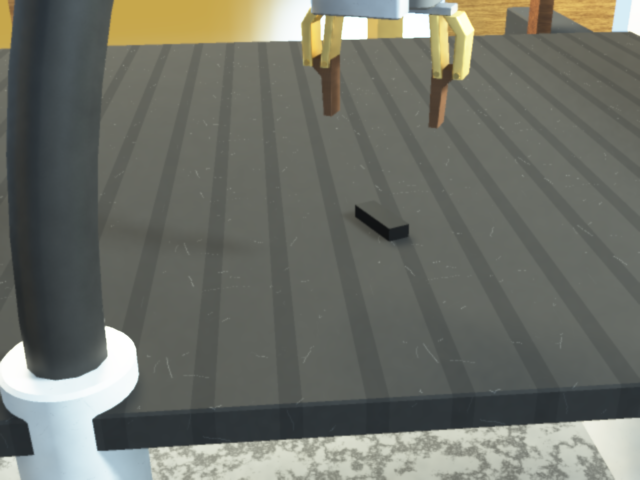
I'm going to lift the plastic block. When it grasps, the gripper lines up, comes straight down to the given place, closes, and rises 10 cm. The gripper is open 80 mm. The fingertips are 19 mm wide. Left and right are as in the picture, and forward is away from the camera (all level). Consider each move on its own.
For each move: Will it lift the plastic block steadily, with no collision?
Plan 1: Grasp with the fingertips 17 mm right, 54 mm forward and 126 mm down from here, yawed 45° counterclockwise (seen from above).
Yes.
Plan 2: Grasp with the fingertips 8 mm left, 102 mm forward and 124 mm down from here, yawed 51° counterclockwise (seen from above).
Yes.
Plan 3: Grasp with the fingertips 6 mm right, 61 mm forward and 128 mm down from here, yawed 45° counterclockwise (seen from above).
Yes.
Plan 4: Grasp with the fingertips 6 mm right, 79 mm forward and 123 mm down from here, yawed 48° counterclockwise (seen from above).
Yes.
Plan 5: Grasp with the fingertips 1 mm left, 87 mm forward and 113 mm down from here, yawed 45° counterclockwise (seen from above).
No.
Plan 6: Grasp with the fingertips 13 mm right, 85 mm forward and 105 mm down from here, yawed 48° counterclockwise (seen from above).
No.
